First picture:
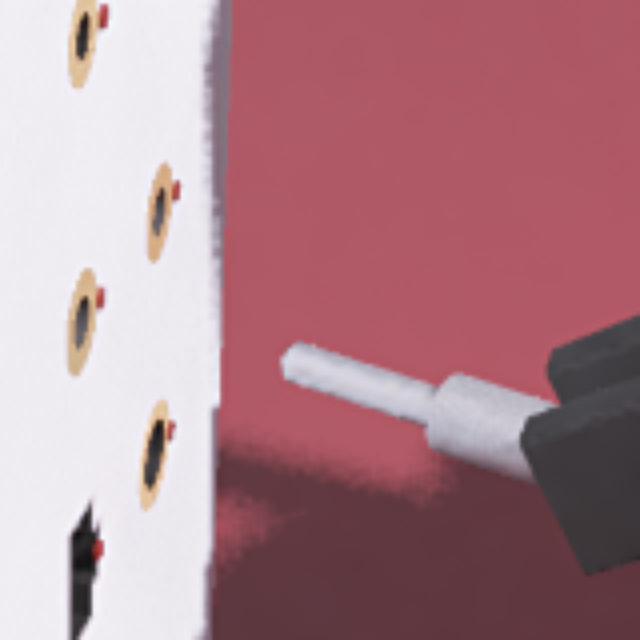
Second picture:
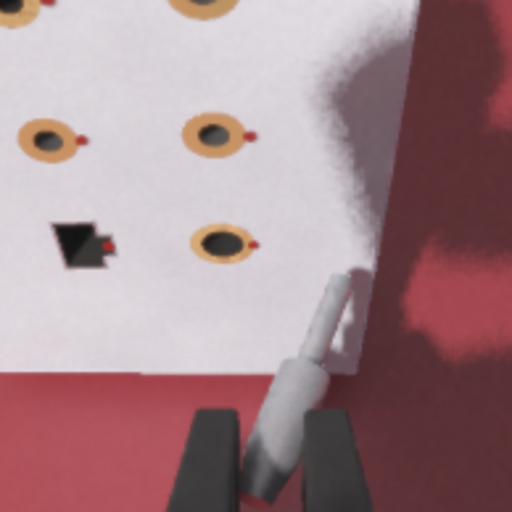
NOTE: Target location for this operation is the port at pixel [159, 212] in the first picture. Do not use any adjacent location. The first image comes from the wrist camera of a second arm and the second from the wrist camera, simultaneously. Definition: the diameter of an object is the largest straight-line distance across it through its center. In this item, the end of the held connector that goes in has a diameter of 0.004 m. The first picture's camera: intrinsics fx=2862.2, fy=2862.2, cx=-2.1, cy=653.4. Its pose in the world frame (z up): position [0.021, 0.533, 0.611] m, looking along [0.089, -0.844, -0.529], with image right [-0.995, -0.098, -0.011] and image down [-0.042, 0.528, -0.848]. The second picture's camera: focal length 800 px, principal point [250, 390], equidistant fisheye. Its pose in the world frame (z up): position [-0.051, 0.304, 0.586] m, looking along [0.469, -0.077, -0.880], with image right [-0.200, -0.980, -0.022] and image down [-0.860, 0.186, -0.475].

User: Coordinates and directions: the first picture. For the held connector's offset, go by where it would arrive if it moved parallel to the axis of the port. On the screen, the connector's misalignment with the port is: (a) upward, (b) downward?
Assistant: (b) downward
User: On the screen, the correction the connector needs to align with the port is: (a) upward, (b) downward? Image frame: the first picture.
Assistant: (a) upward
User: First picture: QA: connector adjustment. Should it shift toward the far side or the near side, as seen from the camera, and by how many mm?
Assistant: Near side, 27 mm
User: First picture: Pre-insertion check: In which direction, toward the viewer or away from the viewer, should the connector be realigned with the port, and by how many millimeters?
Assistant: Toward the viewer, 27 mm
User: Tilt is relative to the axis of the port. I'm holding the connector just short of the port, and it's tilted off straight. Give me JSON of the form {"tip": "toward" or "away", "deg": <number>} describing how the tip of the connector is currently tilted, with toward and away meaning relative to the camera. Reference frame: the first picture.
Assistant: {"tip": "away", "deg": 18}
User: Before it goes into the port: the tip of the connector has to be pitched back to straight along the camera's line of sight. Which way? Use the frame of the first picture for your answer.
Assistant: Toward the lens
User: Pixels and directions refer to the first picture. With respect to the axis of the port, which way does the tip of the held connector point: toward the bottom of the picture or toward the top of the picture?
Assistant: up
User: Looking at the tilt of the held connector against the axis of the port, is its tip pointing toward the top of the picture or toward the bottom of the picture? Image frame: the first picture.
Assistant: up
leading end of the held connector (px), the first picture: [289, 359]
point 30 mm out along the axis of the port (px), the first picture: [492, 252]
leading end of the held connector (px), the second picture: [343, 278]
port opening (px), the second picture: [214, 135]
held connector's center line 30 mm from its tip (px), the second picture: [276, 444]
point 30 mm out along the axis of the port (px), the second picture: [202, 312]
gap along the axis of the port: 8 mm
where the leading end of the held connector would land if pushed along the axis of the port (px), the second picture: [340, 237]
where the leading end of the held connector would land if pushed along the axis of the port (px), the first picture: [206, 348]
